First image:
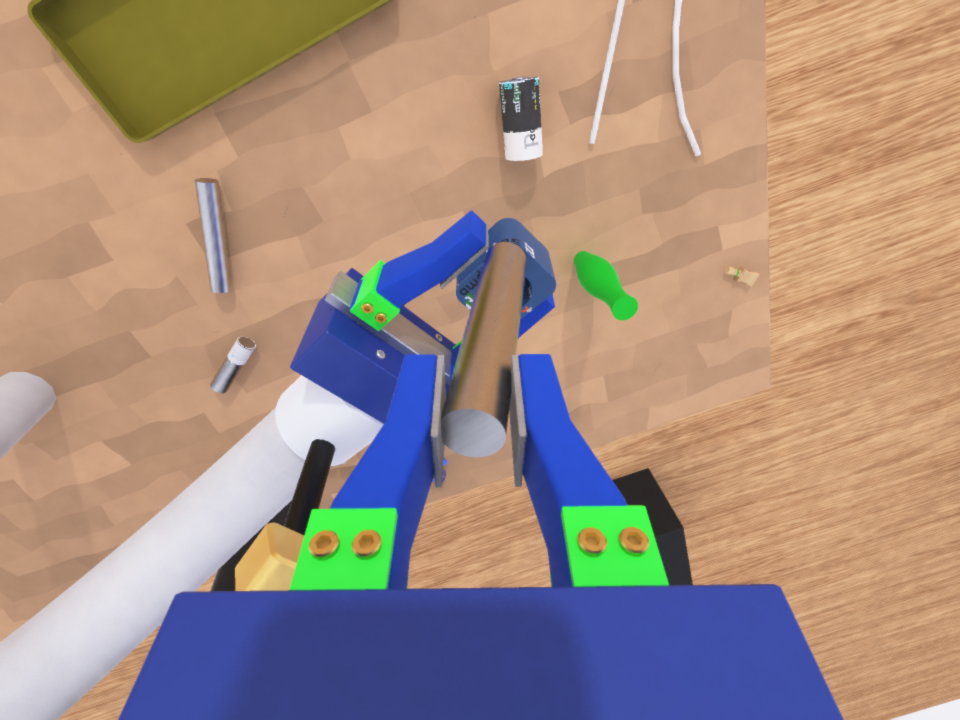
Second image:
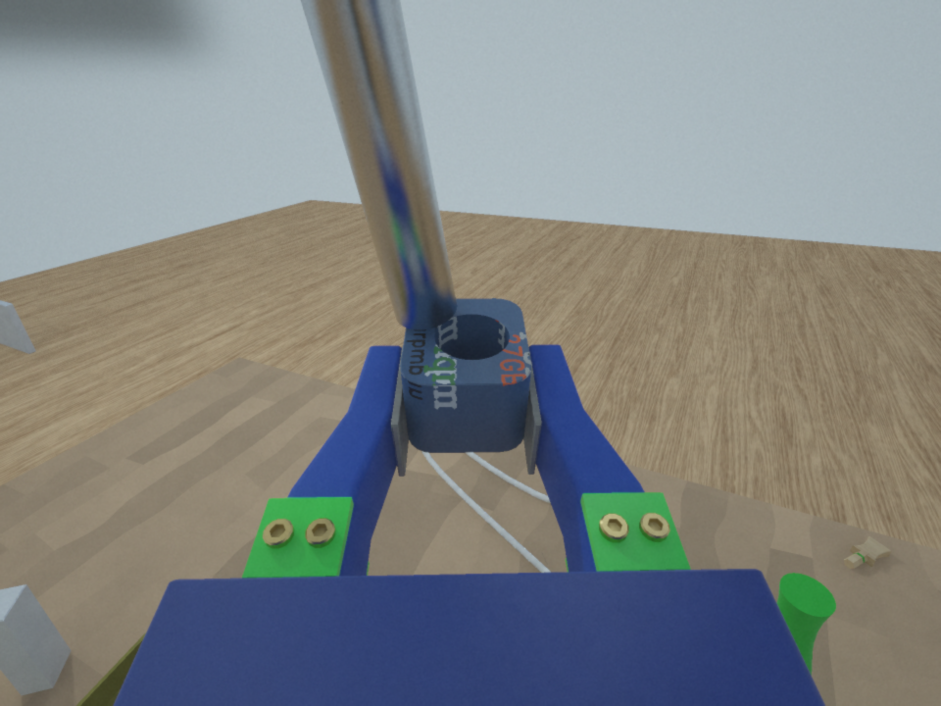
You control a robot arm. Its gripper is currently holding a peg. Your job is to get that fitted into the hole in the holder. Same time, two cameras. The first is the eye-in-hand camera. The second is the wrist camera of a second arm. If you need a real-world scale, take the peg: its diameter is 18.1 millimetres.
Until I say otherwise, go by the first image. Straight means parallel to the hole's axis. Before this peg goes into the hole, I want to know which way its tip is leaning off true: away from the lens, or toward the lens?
Away from the lens
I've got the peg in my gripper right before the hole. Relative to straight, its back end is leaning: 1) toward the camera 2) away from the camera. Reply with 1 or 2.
1
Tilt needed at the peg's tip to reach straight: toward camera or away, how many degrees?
Toward, 4°
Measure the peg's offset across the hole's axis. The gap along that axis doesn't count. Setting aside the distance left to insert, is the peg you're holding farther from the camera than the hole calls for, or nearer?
Nearer
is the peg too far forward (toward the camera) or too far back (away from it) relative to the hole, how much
too far forward, 16.5 mm
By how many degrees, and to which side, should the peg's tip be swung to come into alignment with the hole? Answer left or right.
8 degrees, left
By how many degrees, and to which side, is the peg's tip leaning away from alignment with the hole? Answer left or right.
8 degrees, right
